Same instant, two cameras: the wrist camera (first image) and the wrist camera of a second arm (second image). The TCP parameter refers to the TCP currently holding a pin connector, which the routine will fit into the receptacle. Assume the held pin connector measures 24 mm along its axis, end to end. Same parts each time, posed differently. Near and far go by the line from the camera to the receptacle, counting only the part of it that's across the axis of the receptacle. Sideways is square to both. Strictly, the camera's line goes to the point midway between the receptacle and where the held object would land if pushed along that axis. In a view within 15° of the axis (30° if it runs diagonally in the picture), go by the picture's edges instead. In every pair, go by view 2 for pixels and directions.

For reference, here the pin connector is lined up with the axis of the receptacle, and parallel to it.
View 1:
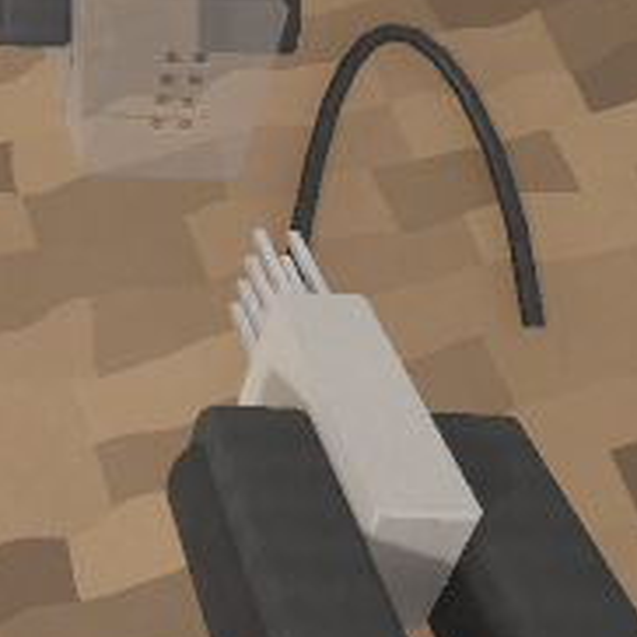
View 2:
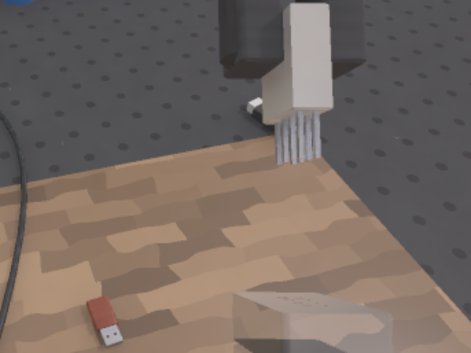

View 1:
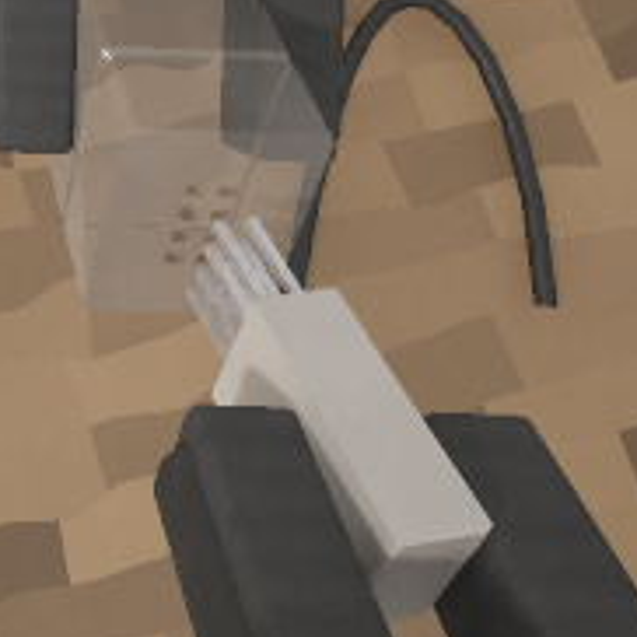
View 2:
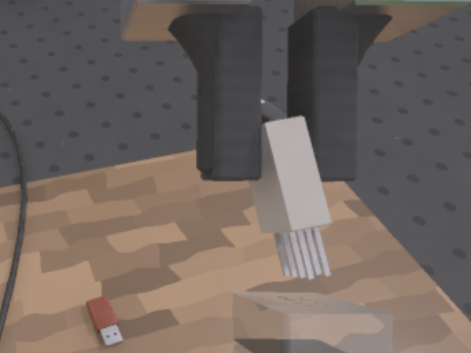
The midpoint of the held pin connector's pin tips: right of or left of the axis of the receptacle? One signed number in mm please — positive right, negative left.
0.7
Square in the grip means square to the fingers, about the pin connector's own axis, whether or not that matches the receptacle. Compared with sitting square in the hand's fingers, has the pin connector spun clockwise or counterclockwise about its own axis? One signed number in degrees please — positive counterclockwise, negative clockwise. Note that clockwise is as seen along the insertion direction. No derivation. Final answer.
0
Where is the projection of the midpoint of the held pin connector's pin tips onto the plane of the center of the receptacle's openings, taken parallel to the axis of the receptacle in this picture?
(306, 303)

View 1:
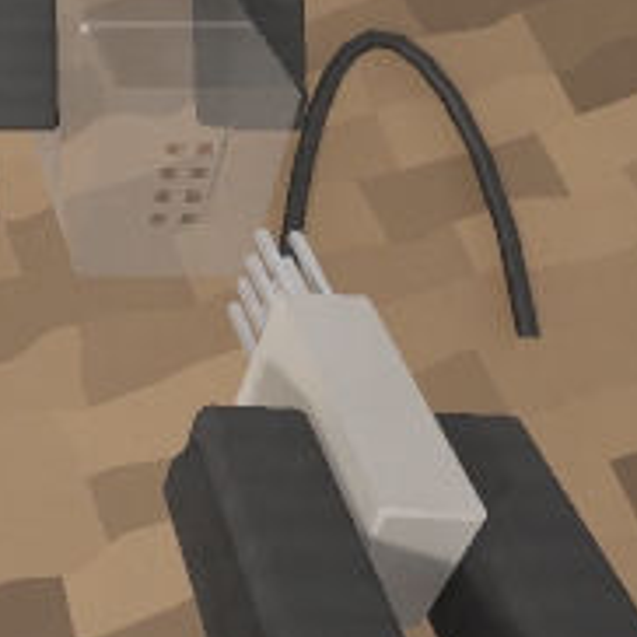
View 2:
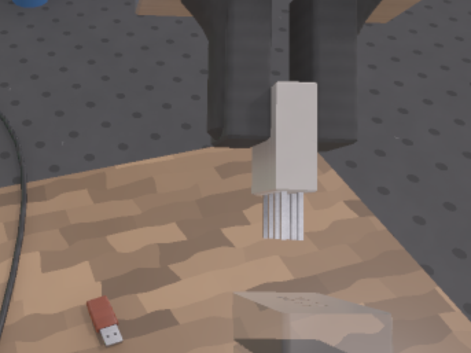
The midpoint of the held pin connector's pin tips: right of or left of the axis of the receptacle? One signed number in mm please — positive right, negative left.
-2.6
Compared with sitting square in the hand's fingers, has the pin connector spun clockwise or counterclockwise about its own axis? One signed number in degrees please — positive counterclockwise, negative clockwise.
-3
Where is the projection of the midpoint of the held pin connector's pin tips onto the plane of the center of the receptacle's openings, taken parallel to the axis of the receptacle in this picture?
(283, 301)
